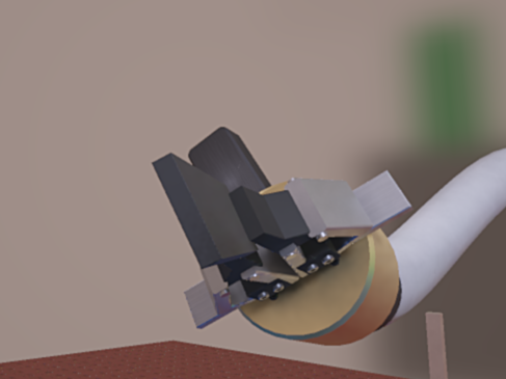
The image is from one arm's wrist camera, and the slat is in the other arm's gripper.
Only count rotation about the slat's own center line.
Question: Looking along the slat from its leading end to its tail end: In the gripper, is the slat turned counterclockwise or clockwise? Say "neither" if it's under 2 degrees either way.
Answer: clockwise
